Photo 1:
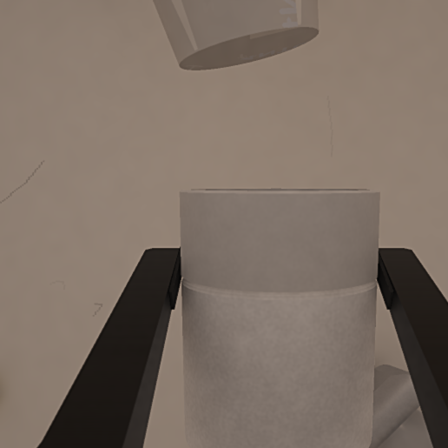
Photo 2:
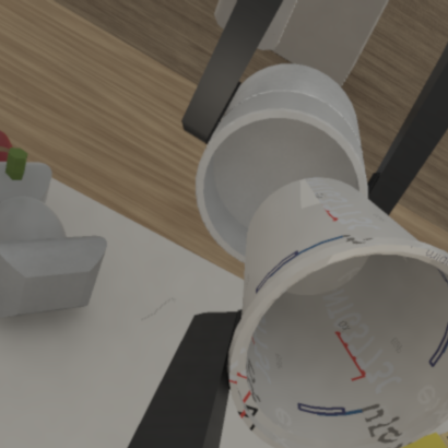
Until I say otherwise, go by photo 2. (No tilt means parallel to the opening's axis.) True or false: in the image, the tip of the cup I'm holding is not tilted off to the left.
False
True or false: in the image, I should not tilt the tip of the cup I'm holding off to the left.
True
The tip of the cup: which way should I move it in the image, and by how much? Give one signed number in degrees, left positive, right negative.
-13°
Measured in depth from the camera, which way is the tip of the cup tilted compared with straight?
Toward the camera
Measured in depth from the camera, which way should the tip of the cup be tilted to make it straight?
Away from the camera
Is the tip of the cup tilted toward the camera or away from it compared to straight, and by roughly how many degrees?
Toward the camera, 3°
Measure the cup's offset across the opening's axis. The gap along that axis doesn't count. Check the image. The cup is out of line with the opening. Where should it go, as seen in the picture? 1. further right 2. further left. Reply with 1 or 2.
2
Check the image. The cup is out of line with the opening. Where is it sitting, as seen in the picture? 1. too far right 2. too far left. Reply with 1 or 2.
1
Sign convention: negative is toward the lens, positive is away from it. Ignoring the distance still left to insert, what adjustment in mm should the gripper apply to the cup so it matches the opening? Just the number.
1.5
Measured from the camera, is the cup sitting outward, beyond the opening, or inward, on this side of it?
Inward
